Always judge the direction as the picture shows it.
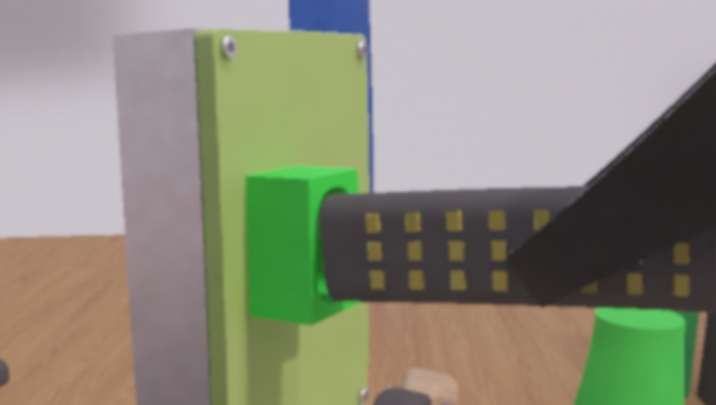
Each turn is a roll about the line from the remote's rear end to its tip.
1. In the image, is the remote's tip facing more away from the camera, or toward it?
Away
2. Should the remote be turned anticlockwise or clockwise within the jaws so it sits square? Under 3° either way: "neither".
Anticlockwise
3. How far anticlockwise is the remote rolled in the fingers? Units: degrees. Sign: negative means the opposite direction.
-14
